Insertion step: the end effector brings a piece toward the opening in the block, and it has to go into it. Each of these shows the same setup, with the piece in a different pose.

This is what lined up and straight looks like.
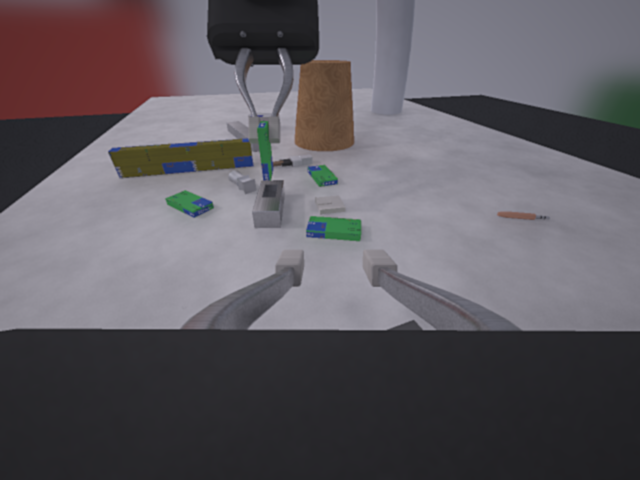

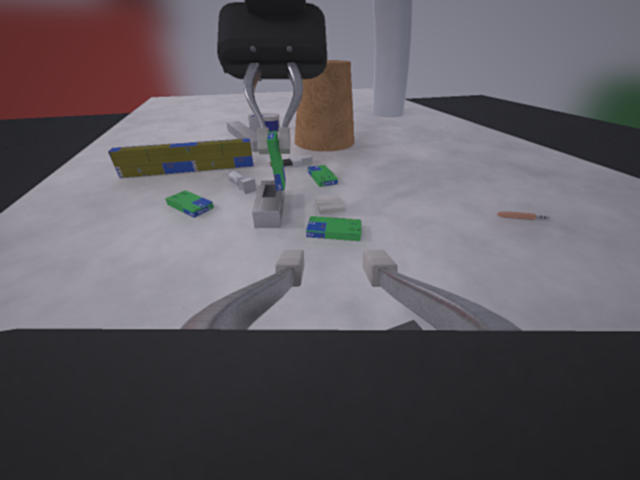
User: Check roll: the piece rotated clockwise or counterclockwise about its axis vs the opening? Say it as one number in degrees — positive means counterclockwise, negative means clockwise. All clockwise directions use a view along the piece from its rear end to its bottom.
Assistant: +1

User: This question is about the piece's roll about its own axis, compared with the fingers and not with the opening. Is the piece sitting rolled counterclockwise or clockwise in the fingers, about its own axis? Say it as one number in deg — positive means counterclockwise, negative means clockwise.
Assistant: 0

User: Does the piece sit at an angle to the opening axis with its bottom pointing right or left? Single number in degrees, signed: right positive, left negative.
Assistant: +6

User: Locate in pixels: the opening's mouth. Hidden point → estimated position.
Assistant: (270, 190)

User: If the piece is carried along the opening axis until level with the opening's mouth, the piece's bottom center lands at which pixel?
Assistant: (282, 194)

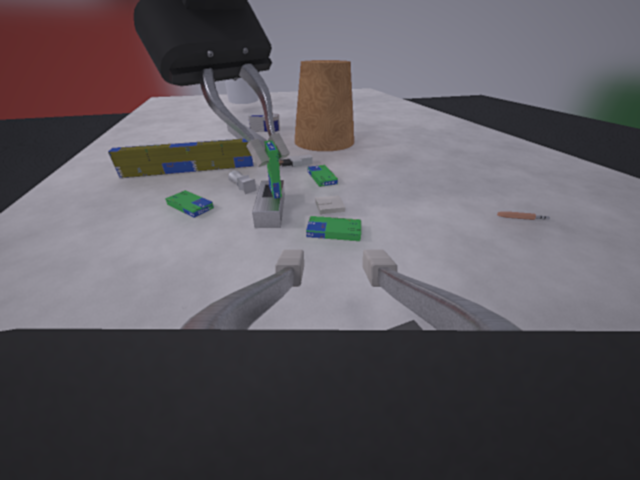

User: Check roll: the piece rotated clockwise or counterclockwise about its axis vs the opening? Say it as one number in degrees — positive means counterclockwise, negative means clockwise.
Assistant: +16

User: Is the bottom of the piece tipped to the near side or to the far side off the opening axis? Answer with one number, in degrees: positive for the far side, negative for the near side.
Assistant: +4

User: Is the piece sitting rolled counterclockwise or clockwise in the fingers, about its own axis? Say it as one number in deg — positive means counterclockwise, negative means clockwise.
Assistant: -25

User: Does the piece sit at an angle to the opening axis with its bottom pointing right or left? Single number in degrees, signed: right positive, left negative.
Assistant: 0

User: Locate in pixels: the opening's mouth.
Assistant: (270, 190)

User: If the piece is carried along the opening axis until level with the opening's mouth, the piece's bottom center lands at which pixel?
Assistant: (275, 193)
